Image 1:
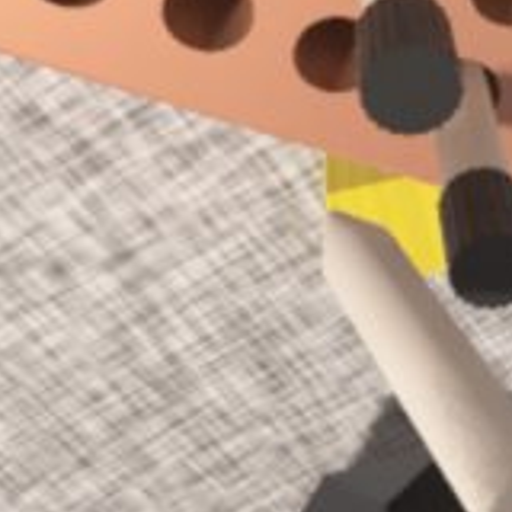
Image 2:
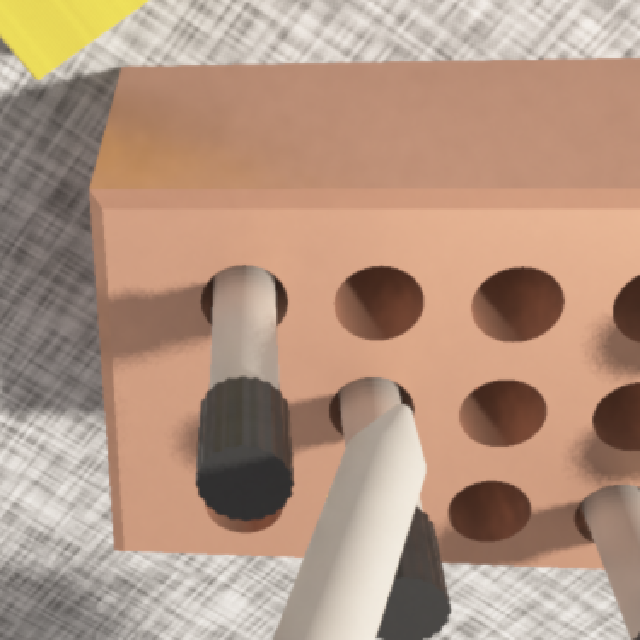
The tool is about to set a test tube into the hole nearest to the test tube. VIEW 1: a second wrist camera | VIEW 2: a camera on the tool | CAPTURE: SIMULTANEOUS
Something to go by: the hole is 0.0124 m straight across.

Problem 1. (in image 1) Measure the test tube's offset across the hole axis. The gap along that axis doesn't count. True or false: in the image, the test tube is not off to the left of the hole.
False
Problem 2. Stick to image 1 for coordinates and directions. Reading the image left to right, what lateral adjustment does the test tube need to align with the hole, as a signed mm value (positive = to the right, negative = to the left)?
+1.2 mm
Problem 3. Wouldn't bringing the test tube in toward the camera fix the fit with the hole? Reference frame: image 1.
Yes
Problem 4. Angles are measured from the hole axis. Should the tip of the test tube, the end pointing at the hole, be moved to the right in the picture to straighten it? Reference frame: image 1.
Yes
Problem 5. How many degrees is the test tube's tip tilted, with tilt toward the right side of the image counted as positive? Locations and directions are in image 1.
-21°
